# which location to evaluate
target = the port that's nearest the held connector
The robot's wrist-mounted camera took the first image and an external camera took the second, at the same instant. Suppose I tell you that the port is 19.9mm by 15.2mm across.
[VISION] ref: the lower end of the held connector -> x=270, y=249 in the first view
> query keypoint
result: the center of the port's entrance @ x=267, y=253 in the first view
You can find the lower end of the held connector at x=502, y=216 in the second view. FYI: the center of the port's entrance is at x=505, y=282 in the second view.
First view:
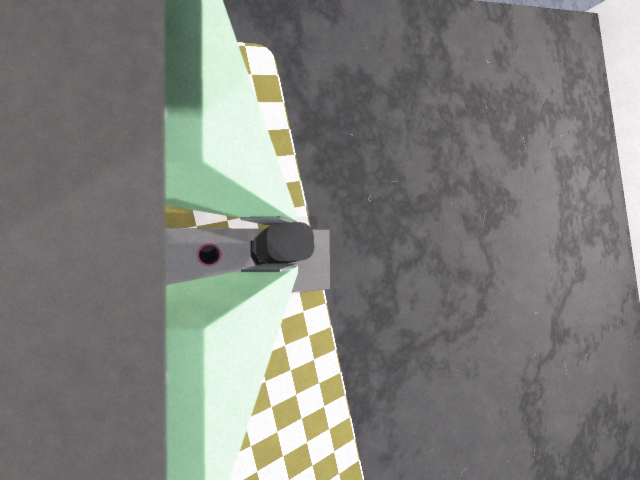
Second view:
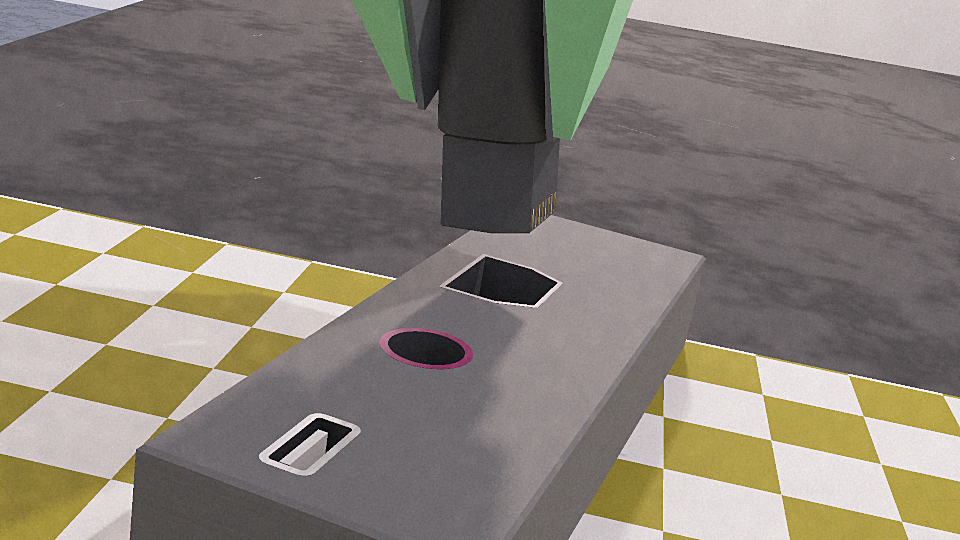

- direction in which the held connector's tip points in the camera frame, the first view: [-0.43, 0.13, 0.89]
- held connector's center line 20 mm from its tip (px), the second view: x=507, y=101
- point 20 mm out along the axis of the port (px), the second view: x=525, y=173
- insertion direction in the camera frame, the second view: [-0.16, 0.93, 0.34]
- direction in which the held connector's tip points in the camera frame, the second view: [-0.04, 0.94, 0.33]
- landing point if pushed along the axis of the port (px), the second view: x=490, y=280
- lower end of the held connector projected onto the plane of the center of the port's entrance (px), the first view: x=265, y=249
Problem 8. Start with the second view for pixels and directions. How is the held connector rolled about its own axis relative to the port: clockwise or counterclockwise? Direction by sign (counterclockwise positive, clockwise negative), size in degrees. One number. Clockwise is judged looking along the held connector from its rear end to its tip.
0
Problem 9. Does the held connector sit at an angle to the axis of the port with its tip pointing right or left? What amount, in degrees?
7° right
